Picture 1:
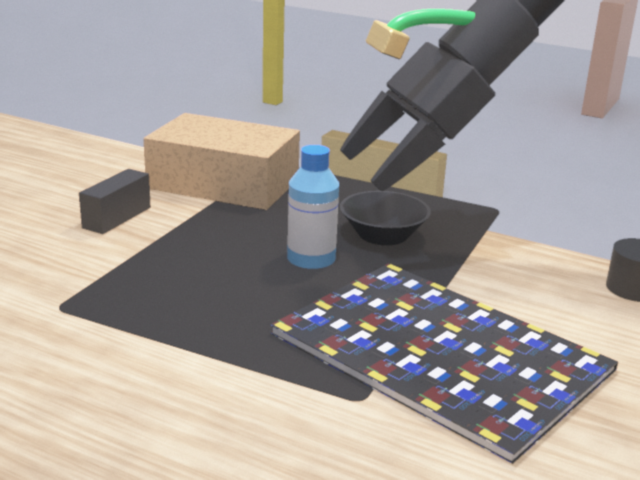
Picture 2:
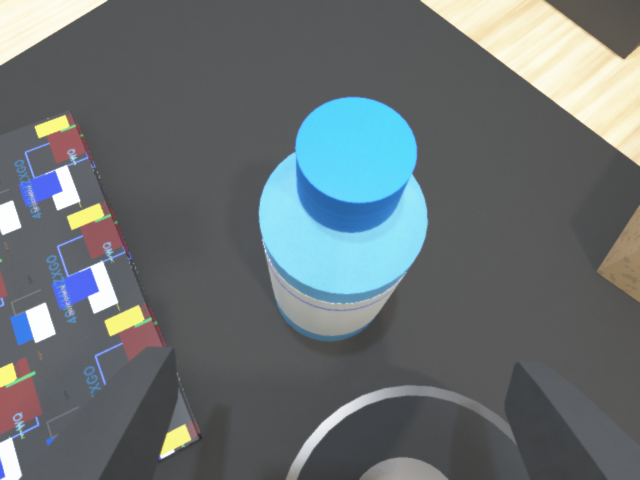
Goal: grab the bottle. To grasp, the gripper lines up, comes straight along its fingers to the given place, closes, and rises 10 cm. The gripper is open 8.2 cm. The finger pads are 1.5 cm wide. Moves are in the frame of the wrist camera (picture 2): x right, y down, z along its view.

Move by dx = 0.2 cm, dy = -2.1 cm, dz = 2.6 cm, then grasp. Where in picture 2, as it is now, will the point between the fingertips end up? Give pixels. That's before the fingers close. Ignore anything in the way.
(345, 283)

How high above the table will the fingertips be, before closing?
7.6 cm

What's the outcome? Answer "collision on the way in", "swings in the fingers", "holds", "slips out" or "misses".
slips out
